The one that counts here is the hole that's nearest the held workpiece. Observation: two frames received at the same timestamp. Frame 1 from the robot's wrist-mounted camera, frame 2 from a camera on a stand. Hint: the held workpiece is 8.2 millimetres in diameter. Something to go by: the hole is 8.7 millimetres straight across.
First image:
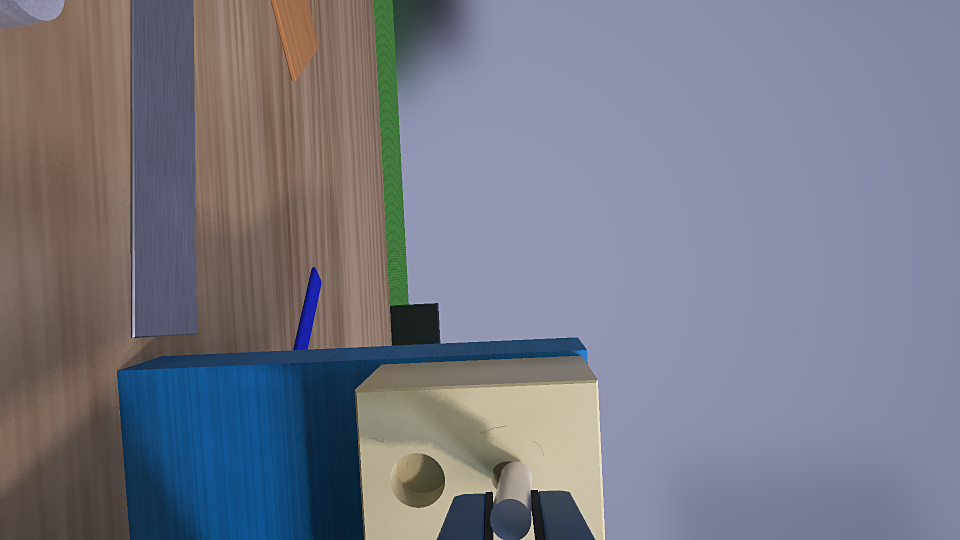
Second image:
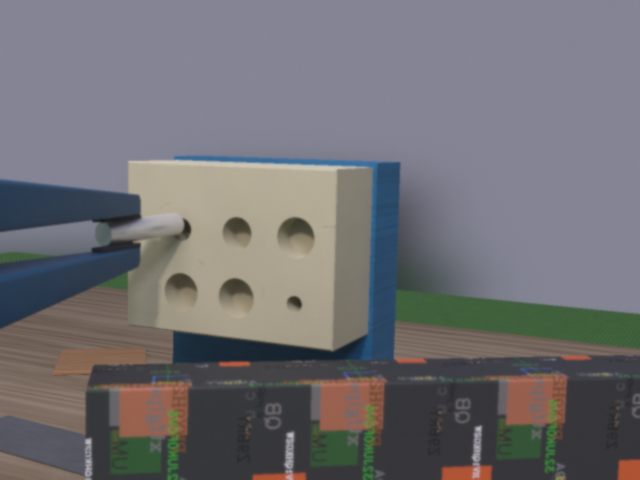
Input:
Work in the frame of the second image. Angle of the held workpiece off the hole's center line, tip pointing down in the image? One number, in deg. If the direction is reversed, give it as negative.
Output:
-0.4
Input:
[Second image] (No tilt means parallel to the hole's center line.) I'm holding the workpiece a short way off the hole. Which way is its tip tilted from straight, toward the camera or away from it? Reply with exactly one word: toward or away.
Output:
toward
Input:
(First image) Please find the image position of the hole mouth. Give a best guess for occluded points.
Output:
[507, 477]
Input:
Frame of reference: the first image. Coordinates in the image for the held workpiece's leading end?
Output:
[516, 478]
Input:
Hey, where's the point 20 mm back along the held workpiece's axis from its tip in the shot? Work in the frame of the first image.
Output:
[513, 498]
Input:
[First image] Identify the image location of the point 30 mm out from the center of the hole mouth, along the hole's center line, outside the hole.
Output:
[507, 531]
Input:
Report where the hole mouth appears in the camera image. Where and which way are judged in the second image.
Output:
[181, 229]
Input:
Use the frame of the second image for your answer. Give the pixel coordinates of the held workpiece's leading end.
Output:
[175, 223]
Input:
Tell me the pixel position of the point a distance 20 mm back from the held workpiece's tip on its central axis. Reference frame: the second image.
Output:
[137, 229]
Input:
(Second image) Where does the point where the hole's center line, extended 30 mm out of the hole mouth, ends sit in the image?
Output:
[133, 236]
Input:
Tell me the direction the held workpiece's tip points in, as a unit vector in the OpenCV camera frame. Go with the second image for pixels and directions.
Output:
[0.55, -0.11, 0.83]
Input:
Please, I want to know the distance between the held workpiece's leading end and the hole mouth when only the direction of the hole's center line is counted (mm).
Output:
2.8
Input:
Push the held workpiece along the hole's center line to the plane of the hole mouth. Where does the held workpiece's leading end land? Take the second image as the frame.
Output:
[179, 223]
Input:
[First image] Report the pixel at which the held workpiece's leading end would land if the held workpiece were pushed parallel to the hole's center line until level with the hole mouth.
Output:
[516, 473]
